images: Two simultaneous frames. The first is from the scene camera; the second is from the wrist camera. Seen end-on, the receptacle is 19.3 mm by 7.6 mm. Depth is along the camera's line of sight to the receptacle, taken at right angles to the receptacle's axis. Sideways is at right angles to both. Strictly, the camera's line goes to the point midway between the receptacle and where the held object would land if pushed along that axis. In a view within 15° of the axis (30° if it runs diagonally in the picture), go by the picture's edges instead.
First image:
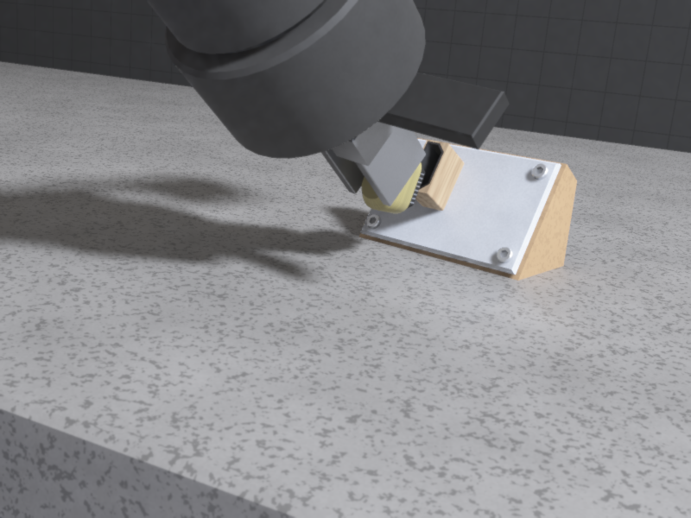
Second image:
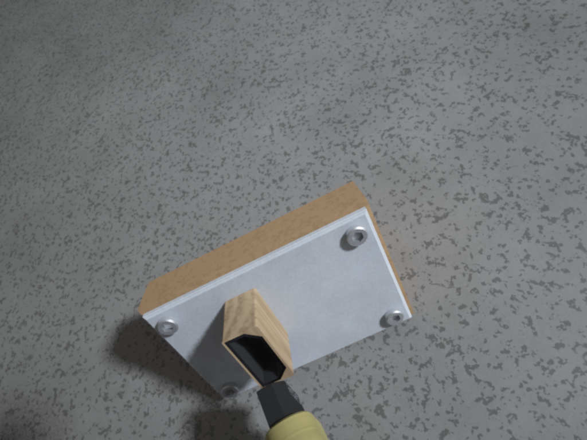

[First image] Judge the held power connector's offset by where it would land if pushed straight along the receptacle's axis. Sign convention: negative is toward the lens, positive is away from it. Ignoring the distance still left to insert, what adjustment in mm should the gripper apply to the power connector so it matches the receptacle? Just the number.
5.4
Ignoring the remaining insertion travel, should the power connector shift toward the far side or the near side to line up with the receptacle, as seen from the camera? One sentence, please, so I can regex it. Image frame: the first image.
It should shift toward the far side.
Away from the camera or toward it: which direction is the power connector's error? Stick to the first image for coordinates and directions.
Toward the camera.
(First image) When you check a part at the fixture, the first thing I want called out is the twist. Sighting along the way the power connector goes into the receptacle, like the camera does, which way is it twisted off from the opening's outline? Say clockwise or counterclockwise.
clockwise
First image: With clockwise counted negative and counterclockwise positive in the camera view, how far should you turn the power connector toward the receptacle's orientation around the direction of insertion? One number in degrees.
+5°
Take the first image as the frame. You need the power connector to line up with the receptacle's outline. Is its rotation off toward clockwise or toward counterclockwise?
It's off toward clockwise.
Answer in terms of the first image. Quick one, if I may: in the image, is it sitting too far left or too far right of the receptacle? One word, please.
left
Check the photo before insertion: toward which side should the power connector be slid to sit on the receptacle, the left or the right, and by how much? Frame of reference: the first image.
The right, 9.6 mm
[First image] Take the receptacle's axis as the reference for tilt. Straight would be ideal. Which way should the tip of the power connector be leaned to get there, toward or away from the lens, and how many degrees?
Toward the lens, 19°
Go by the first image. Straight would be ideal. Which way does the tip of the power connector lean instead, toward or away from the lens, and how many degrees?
Away from the lens, 19°
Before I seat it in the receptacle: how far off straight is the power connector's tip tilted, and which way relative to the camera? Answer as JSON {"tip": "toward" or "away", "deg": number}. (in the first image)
{"tip": "away", "deg": 19}
